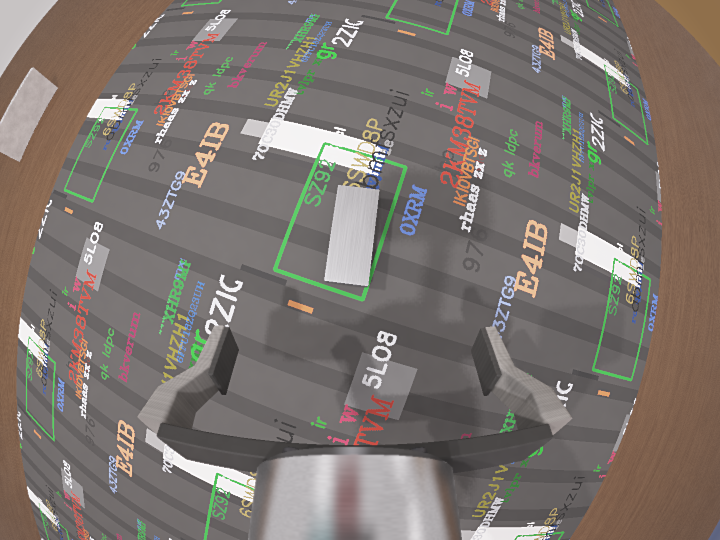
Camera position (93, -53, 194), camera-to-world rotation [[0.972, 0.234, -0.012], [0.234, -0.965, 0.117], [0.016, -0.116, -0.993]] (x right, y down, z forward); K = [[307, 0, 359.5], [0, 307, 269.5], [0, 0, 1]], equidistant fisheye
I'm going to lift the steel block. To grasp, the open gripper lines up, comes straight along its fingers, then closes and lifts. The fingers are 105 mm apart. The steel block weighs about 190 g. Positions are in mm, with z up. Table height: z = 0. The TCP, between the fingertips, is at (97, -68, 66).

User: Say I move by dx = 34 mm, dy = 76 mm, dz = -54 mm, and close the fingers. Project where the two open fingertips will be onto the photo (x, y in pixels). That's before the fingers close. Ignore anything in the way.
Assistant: (351, 222) and (509, 227)

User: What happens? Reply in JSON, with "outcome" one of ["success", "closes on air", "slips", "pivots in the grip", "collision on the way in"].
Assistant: {"outcome": "collision on the way in"}

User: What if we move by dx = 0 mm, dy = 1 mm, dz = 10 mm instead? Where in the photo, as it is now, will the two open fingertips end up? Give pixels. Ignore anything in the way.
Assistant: (226, 338) and (484, 340)

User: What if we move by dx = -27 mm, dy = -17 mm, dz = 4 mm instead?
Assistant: (174, 356) and (408, 368)

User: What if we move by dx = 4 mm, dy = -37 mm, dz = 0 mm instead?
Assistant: (229, 417) and (462, 420)
